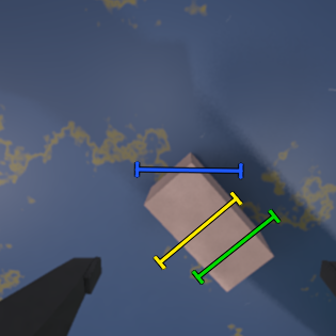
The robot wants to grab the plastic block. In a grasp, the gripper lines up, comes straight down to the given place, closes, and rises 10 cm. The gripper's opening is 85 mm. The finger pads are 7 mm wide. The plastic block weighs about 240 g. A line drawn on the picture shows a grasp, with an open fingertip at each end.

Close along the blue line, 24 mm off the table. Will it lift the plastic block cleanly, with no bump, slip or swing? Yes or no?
No
